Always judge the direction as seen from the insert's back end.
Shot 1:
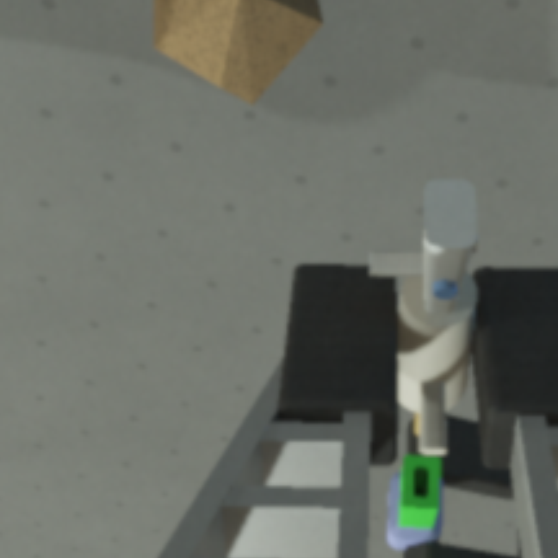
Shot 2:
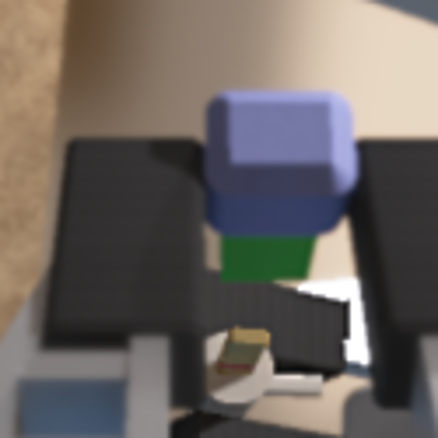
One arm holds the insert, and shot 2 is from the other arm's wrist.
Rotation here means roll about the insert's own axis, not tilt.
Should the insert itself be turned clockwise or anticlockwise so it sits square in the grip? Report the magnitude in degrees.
0°
